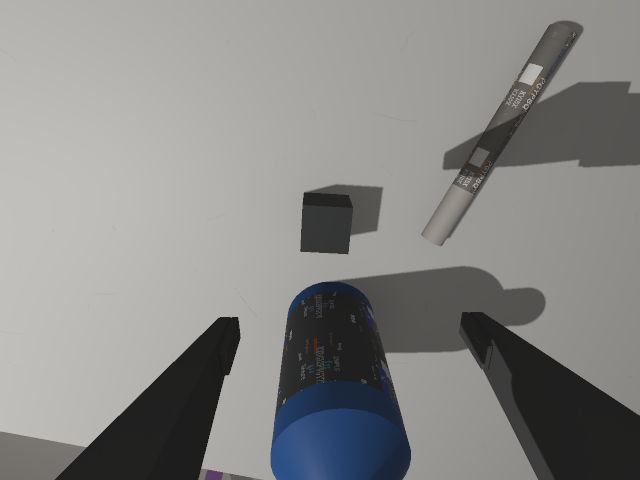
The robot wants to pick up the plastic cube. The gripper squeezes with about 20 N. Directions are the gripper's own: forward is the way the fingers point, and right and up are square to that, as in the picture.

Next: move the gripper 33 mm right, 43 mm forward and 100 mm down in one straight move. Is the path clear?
No.

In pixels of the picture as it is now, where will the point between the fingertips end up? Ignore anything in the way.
(400, 431)

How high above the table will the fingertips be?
99 mm

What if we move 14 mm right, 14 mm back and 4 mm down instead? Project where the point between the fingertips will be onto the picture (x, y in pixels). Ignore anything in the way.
(402, 364)

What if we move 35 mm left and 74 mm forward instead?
(268, 239)

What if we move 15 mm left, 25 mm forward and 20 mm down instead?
(306, 329)

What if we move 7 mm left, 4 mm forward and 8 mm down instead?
(326, 338)
